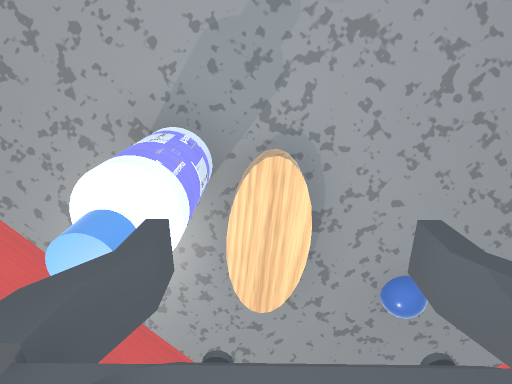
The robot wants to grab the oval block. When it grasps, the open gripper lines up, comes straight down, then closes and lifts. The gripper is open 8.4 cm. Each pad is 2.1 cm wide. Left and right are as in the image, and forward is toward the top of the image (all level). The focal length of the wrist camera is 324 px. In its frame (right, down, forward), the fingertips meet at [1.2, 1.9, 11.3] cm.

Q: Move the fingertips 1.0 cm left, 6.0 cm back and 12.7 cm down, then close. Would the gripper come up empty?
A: No.

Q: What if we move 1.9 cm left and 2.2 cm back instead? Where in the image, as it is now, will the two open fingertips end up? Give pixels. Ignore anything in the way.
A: [125, 295] and [349, 297]

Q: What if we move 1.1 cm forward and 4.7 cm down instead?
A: [195, 175] and [373, 175]

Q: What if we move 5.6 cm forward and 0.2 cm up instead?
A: [151, 79] and [449, 77]

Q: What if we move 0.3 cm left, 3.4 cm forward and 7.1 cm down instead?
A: [194, 118] and [357, 118]

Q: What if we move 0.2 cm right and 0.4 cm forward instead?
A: [176, 235] and [420, 236]
